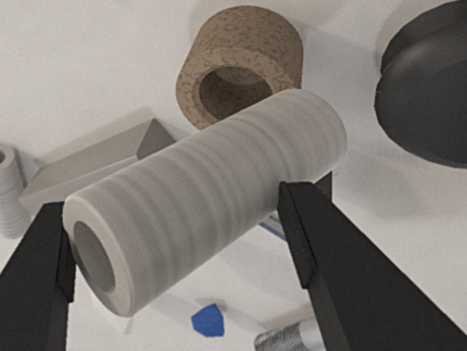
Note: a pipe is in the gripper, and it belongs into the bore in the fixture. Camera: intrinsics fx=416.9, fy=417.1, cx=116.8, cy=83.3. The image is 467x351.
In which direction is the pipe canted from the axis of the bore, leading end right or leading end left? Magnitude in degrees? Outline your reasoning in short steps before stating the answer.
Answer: Leading end at (302, 131)
50 mm back along its center line: (163, 214)
If it were straight, that would be at (290, 313)
The difference has a component of 143.4 px left
At about 5.47 px/mm, that's 143.4 / 5.47 = 26.2 mm
Its back end leans asin(26.2 / 50) = 32° that way, so its leading end points right
=> right, 32°

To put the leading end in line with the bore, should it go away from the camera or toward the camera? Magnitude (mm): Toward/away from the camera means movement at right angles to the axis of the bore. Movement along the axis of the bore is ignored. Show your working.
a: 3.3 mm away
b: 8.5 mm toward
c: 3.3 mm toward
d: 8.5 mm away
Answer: Leading end at (302, 131), bore at (233, 100)
Gap along the axis ≈ 18.8 mm
Pushed straight in, it lands at (304, 90)
Its miss has a component of 21.5 px toward the camera
Scale that way ≈ 2.53 px/mm
Offset = 21.5 / 2.53 = 8.5 mm
=> d

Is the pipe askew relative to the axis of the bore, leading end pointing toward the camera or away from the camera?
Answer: away
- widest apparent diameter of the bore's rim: 76 px
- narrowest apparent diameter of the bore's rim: 57 px
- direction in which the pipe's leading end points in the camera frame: [0.81, -0.29, 0.52]
